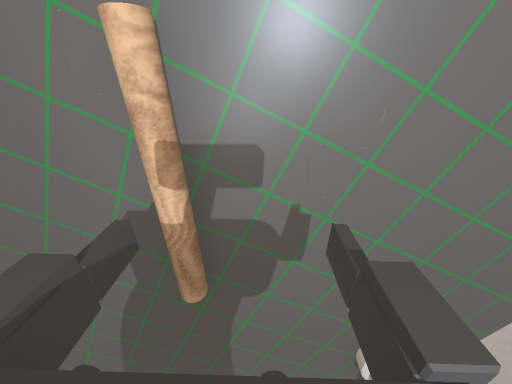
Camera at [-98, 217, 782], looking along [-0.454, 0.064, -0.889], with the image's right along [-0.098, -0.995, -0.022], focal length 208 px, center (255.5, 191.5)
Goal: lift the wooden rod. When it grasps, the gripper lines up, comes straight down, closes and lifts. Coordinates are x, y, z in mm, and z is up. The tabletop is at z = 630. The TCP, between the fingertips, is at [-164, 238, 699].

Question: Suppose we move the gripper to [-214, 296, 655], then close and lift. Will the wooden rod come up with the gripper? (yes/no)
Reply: no
